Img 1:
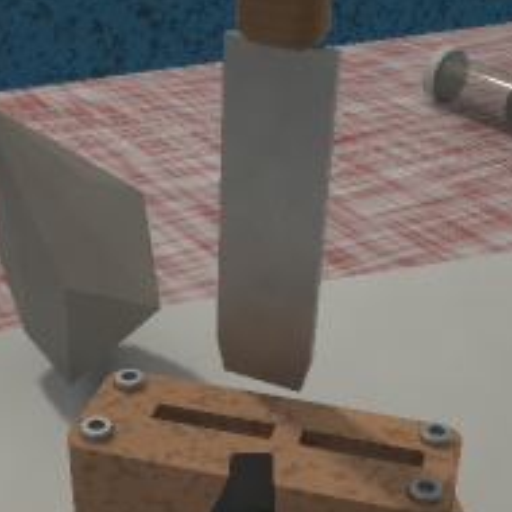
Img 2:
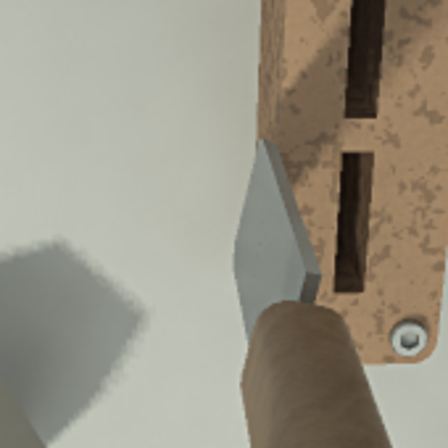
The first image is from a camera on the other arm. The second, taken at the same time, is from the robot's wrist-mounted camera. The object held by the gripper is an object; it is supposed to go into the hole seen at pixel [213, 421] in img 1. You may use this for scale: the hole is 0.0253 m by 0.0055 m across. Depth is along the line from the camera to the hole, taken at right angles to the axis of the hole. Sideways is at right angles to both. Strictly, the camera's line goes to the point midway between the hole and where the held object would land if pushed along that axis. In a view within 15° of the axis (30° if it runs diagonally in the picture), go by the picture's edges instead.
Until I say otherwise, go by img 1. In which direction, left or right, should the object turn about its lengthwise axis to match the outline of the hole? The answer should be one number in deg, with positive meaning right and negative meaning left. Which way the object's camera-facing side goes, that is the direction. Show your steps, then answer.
Across its tip, its midline runs from (225, 369) to (300, 391)
Matched to the hole, that would run from (222, 373) to (303, 387)
So it's rolled about 11° left
Final answer: 11
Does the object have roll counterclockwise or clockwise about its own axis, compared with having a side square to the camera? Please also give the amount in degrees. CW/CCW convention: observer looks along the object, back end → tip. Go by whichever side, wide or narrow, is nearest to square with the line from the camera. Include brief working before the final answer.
Across its tip, its midline runs from (225, 369) to (300, 391)
Square to the camera, that would run from (220, 377) to (304, 382)
So it's rolled about 23° clockwise
Final answer: 23 degrees clockwise
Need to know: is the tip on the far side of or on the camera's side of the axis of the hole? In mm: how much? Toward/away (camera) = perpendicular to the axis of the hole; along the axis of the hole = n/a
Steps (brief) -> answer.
Img 1: tip at (262, 380), hole at (213, 421)
Img 2: tip at (249, 191), hole at (353, 224)
Let g be the gap along the axis, d the offset away from img 1's camera, and s the offset to the right in img 1
s ≈ 10.0 mm
In img 1 it looks 9.2 mm out along the axis: 0.82 g + 0.57 d - 0.02 s = 9.2
In img 2 it looks -13.4 mm across the axis (right is positive): -0.97 d + 0.23 s = -13.4
Solving: g = 0.2 mm, d = 16.2 mm
Final answer: 16.2 mm to the far side
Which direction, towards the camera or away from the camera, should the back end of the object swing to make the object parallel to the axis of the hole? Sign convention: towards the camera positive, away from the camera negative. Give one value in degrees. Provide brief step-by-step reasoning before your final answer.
If it were straight, the object would be seen about 57° from end-on
It's seen about 57° from end-on
Its back end leans 57 - 57 = 0°
Final answer: 0
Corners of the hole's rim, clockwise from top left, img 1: (158, 403), (276, 424), (270, 439), (150, 417)
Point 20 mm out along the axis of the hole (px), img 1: (215, 336)
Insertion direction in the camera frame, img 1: [-0.06, 0.79, 0.61]
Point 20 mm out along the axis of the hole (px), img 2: (371, 263)
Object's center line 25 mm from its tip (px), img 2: (262, 238)
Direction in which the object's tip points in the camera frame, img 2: [-0.01, -0.47, 0.88]
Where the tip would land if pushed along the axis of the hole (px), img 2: (249, 191)
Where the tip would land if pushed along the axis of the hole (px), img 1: (262, 380)
